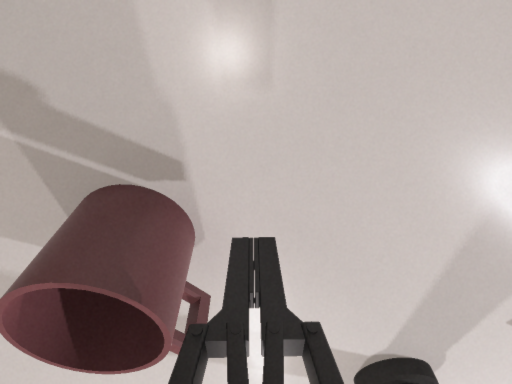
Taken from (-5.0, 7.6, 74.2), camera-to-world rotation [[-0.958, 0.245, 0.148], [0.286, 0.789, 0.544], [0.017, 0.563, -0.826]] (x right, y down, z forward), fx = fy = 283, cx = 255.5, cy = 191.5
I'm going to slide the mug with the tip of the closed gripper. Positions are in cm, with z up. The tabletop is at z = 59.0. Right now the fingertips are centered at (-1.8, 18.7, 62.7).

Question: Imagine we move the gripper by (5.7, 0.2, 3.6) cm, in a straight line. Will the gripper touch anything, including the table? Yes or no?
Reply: Yes
